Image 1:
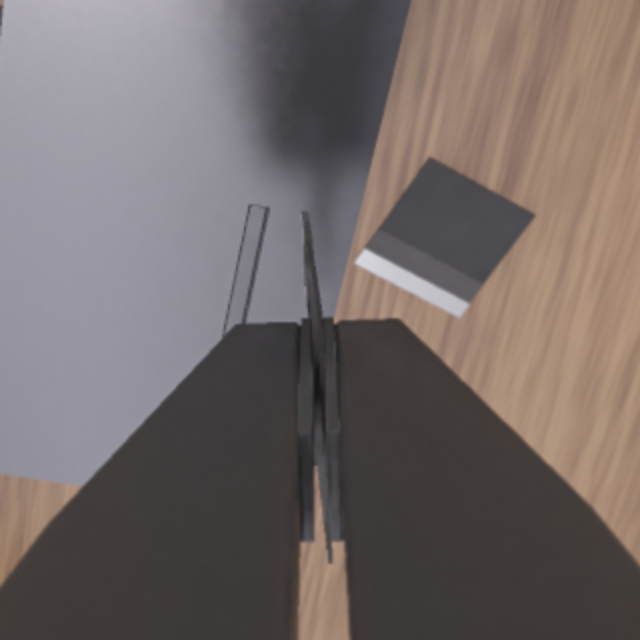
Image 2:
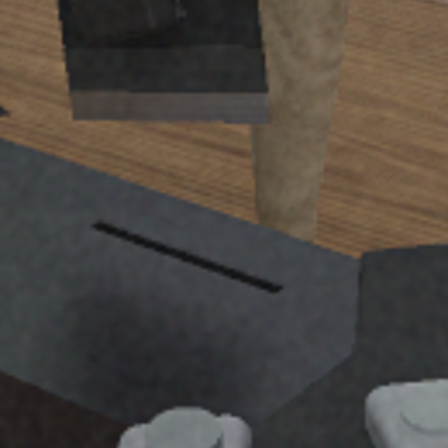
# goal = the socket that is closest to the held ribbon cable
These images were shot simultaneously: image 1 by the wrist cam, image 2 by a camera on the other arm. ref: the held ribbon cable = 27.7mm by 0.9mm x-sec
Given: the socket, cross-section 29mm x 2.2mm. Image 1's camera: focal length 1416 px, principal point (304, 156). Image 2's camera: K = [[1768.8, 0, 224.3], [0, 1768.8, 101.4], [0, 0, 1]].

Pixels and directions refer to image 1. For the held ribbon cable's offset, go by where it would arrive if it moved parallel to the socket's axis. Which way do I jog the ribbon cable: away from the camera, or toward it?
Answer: away
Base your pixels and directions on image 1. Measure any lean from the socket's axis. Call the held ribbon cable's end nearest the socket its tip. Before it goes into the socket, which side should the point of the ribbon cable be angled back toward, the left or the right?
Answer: It should be angled back toward the right.
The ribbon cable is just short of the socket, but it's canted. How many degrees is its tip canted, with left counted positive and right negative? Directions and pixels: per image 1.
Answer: +2°
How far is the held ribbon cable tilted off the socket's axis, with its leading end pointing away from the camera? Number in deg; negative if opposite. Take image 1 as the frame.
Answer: 9
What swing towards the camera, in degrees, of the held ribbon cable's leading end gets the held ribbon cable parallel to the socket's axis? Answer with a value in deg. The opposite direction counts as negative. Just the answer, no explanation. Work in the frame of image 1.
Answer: 9
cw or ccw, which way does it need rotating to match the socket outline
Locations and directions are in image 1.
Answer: cw
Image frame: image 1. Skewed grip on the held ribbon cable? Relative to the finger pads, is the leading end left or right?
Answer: Left
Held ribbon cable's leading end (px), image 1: (309, 320)
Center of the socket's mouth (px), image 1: (239, 304)
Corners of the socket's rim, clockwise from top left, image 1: (250, 206), (267, 209), (228, 396), (212, 393)
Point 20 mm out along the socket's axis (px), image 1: (232, 395)
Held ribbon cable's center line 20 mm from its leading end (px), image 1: (319, 396)
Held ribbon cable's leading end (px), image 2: (170, 121)
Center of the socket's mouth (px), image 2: (183, 254)
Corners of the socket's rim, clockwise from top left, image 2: (88, 225), (98, 219), (284, 285), (274, 292)
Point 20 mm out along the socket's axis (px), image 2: (185, 109)
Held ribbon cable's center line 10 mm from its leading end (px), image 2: (160, 46)
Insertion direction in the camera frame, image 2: [-0.02, 0.92, 0.40]
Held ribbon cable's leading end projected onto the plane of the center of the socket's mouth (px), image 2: (169, 215)
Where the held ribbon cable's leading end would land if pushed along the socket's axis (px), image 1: (308, 263)
